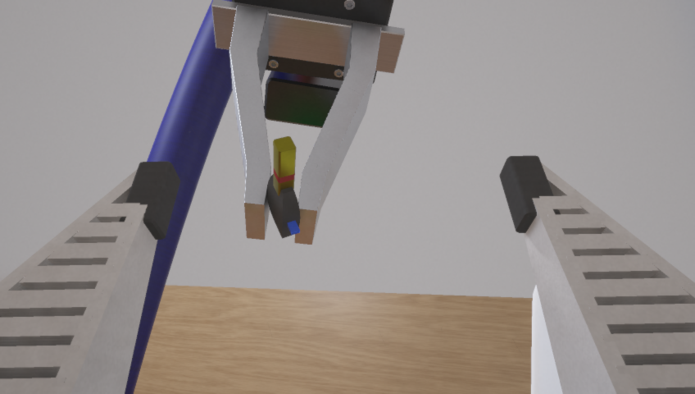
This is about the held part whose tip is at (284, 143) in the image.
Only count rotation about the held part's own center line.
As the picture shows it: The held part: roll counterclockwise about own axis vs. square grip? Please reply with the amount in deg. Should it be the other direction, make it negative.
28

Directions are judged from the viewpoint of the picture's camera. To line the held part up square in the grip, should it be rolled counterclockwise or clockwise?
Clockwise
